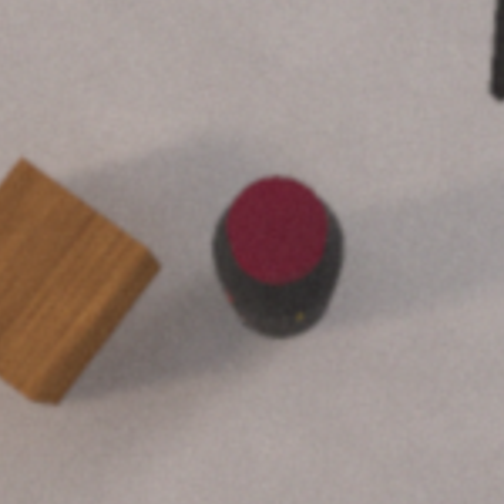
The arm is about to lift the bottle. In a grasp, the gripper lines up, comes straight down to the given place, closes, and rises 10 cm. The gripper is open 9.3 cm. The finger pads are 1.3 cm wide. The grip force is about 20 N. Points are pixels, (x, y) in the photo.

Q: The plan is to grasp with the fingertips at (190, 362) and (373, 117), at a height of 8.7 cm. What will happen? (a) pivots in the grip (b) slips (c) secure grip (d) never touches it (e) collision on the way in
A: c
